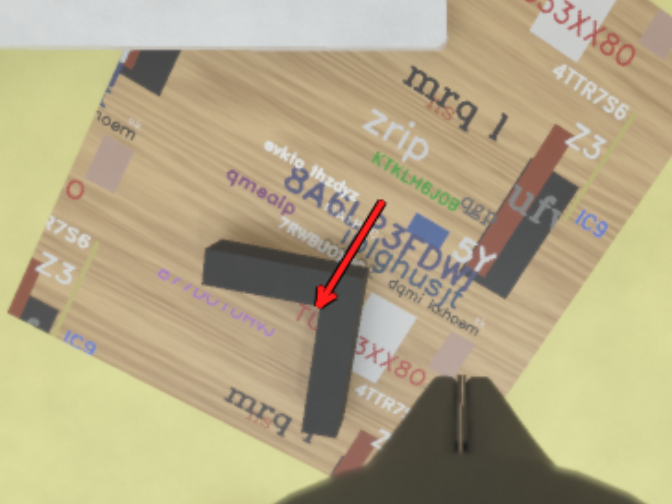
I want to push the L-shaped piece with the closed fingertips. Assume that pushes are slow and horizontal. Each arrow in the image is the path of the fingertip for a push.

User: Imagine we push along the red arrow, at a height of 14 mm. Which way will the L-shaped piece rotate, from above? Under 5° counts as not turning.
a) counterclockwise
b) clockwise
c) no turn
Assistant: c
